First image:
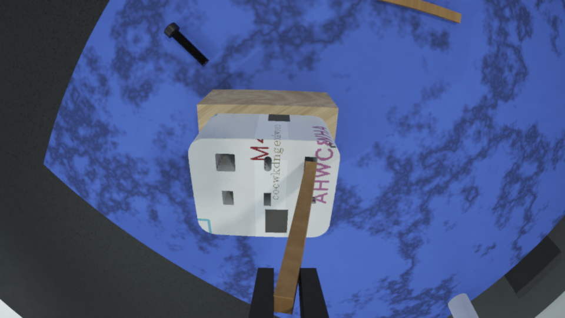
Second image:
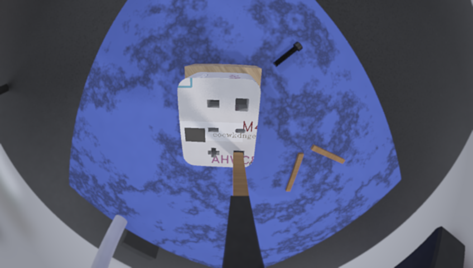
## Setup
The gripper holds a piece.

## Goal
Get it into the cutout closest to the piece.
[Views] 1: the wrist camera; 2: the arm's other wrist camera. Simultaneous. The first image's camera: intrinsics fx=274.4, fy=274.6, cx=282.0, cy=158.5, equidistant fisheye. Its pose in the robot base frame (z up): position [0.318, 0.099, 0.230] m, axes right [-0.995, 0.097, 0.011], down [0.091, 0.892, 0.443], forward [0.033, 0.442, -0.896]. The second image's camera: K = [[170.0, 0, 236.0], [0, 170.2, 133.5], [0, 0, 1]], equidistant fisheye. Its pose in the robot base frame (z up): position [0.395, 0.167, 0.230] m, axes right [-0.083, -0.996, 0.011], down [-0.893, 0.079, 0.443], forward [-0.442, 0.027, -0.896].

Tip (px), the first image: (311, 168)
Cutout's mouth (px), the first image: (310, 165)
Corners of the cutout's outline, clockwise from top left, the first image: (304, 156), (317, 157), (316, 173), (303, 173)
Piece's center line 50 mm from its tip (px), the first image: (299, 227)
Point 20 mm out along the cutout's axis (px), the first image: (314, 184)
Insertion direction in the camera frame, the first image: [-0.01, -0.44, 0.90]
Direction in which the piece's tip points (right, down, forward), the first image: [0.18, -0.43, 0.88]
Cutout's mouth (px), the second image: (238, 153)
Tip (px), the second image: (237, 155)
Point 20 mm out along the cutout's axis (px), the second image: (239, 166)
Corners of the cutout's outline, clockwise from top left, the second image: (233, 150), (244, 150), (244, 157), (233, 156)
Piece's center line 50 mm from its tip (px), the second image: (239, 184)
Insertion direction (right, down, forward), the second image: [-0.01, -0.44, 0.90]
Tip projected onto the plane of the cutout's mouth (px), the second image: (237, 153)
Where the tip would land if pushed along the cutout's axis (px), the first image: (310, 166)
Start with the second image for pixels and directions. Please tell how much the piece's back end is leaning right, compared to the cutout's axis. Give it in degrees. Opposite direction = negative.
1
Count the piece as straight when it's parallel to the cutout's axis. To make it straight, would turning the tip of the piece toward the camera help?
Yes
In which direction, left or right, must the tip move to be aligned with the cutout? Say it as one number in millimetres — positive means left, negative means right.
-0.9
